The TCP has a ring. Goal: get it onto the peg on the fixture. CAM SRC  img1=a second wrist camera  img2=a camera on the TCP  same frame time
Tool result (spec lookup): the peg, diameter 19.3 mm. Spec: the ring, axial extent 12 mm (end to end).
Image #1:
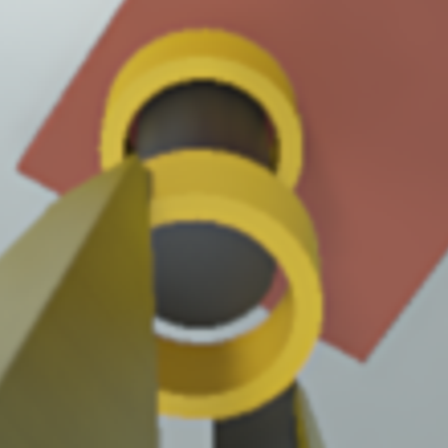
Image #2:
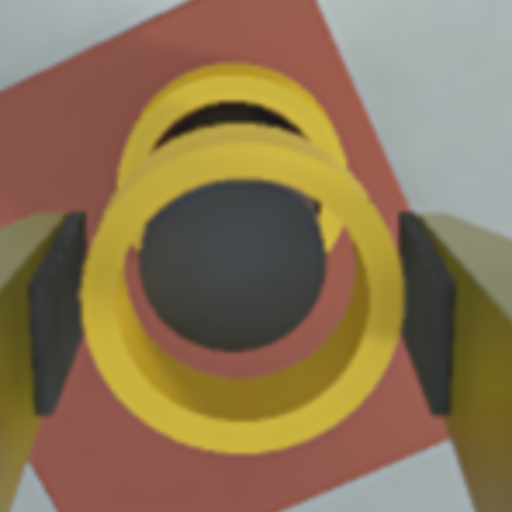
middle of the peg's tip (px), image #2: (232, 263)
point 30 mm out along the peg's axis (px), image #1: (198, 398)
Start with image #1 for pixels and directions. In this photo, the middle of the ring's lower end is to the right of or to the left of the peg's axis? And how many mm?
0.1 mm left
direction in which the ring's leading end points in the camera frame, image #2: [-0.03, -0.24, 0.97]
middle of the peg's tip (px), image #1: (200, 262)
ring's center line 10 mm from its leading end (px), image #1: (195, 299)
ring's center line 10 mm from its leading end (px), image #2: (242, 295)
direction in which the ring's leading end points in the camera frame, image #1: [-0.01, -0.31, 0.95]
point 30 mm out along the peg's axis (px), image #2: (231, 367)
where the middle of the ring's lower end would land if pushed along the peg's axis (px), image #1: (199, 256)
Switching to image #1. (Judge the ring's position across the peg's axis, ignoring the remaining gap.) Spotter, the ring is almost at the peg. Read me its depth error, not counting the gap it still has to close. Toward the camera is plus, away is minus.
+0.8 mm
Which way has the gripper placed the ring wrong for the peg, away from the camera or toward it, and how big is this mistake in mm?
Toward the camera, 0.8 mm.
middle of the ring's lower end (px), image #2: (239, 269)
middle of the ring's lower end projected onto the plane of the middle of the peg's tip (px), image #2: (239, 267)
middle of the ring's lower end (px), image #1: (199, 259)
